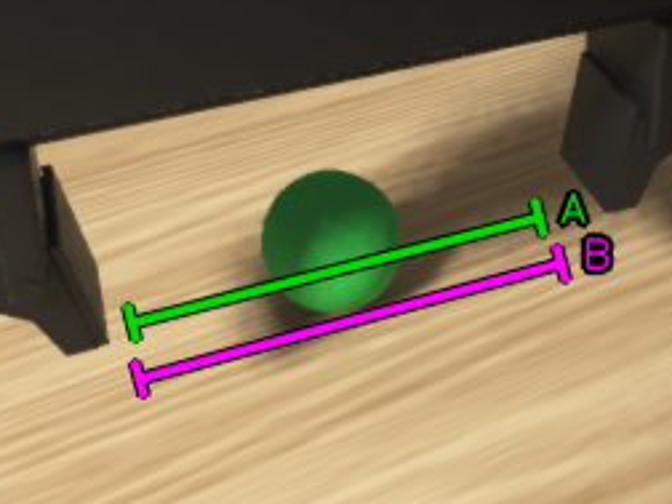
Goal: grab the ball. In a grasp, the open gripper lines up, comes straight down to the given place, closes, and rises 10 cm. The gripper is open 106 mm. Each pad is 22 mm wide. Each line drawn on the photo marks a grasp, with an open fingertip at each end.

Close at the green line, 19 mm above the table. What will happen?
It's held firmly, and lifts cleanly.
